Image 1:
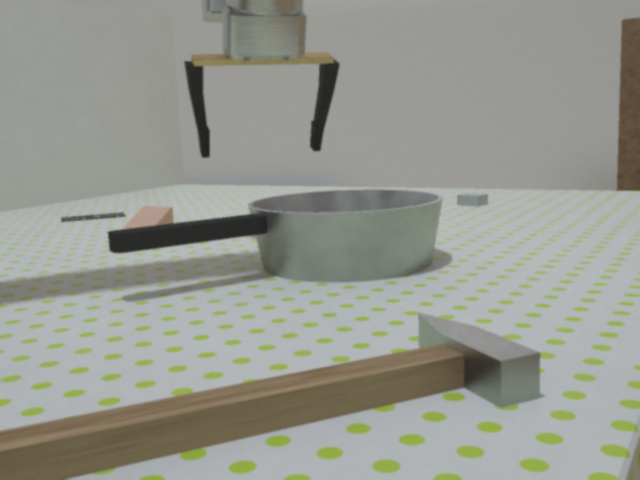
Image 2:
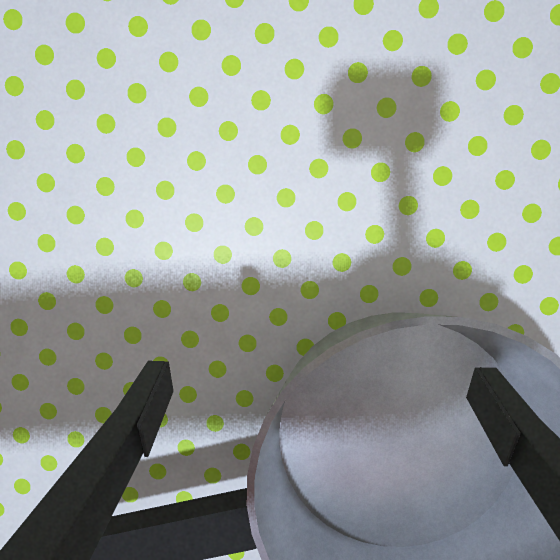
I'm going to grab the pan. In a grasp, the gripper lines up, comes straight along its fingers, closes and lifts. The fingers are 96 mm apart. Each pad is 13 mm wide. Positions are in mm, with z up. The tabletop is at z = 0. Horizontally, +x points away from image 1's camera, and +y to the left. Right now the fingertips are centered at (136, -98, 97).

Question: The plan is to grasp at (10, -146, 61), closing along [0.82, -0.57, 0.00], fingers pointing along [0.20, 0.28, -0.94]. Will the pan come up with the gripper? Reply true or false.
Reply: false
